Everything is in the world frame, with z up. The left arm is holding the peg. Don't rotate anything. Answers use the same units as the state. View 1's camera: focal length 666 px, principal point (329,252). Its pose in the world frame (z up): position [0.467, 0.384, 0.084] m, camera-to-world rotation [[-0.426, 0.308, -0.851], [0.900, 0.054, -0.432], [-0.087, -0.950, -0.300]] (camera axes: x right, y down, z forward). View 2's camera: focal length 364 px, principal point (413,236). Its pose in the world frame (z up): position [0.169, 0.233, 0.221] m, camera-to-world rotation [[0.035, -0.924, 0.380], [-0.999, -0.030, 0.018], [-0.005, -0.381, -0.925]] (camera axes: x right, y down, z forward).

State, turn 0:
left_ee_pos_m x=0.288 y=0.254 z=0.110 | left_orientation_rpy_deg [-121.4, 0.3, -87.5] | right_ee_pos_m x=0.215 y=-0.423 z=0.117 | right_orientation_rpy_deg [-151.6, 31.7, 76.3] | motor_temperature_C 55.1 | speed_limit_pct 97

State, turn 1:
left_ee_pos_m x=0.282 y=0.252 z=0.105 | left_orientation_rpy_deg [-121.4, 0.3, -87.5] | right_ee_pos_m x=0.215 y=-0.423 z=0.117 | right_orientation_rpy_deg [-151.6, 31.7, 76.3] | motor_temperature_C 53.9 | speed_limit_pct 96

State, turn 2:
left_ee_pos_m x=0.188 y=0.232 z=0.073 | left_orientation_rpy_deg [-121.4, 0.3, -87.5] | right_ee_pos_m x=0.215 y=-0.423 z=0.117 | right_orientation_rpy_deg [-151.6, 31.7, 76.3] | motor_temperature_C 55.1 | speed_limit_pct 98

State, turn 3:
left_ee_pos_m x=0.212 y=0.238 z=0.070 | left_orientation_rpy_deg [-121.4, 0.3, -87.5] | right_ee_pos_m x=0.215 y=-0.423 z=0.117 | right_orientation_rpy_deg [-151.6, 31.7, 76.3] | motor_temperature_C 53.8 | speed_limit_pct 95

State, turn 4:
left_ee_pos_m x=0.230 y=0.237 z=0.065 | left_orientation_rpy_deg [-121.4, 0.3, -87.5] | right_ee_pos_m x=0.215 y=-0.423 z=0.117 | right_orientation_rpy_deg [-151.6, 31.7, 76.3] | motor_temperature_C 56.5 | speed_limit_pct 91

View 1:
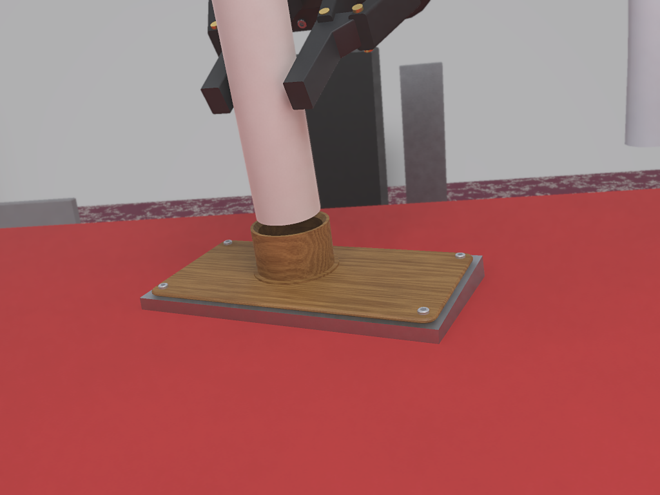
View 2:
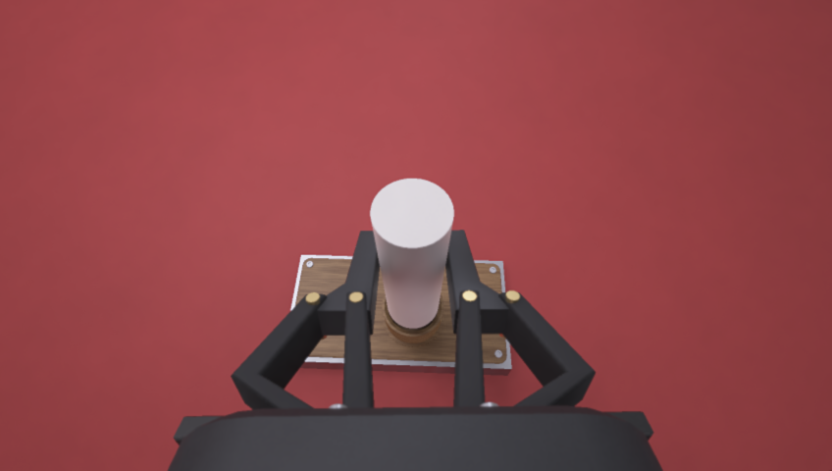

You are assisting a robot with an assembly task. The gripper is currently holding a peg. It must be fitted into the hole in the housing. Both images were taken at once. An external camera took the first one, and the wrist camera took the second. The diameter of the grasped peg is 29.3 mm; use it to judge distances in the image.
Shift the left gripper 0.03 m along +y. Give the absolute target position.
x=0.230 y=0.267 z=0.065
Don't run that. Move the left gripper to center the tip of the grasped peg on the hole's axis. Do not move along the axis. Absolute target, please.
x=0.230 y=0.237 z=0.065
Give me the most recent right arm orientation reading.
[-151.6, 31.7, 76.3]
